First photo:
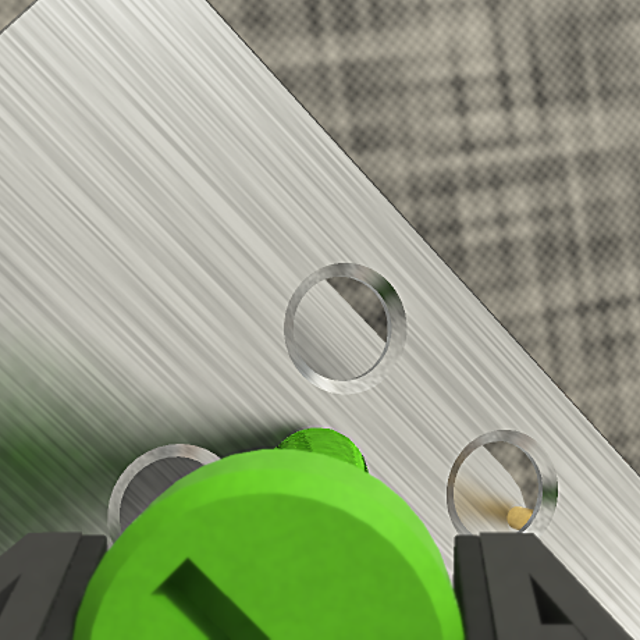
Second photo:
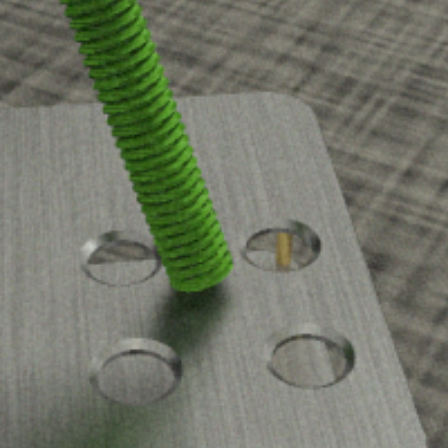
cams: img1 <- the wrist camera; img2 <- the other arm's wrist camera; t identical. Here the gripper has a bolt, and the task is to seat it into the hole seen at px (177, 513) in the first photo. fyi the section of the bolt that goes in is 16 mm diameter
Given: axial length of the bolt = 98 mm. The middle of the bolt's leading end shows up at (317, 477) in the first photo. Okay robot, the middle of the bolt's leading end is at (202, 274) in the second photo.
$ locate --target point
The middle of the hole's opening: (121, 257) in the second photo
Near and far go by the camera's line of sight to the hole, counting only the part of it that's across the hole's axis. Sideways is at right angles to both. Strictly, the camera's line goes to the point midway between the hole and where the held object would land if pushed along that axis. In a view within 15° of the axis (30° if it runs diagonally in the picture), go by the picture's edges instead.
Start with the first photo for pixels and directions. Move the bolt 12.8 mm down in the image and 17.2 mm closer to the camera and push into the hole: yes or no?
No. Tilt the bolt's rear end 10.6 degrees up in the image and 19.2 degrees farther from the camera, pivoting on its tip. Then make that move, and slide it straight in.
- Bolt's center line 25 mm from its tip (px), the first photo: (310, 506)
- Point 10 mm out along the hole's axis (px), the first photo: (193, 522)
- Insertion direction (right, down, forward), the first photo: [-0.37, 0.02, 0.93]
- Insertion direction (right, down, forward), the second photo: [-0.02, 0.75, 0.66]
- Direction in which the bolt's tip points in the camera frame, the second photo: [0.30, 0.83, 0.47]
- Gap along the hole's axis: 2.8 mm
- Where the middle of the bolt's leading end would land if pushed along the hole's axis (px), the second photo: (202, 283)
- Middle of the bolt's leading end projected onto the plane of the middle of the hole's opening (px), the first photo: (311, 476)
